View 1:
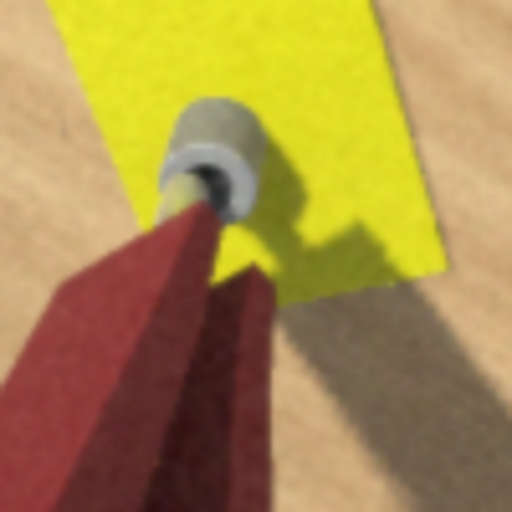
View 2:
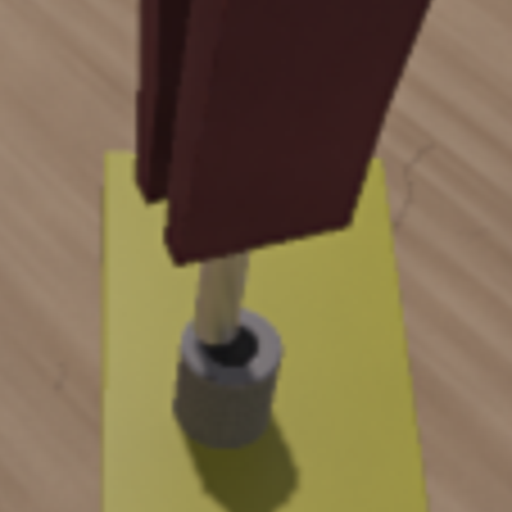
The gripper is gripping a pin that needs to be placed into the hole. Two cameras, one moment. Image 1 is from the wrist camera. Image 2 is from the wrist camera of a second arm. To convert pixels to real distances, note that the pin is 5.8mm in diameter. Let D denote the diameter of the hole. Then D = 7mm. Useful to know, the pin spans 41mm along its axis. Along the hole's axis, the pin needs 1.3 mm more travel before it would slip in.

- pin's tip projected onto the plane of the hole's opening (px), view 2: (213, 337)
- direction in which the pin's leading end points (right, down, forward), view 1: [0.00, -0.56, 0.83]
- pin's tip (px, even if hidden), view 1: (187, 190)
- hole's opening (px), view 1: (207, 188)
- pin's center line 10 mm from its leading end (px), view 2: (222, 280)
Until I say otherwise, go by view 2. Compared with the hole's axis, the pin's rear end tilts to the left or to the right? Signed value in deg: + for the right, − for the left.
0
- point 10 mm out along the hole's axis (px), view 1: (197, 227)
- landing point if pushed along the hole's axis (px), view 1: (188, 185)
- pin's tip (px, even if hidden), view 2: (214, 330)
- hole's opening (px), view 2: (231, 343)
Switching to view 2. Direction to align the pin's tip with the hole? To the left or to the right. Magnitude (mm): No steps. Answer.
right, 2.4 mm
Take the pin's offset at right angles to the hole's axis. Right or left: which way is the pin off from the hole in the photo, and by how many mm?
Left, 2.4 mm
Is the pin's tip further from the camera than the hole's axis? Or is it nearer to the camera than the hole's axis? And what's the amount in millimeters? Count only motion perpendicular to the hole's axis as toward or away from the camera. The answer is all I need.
further, 0.7 mm
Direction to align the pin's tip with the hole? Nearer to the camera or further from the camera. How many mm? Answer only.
nearer, 0.7 mm
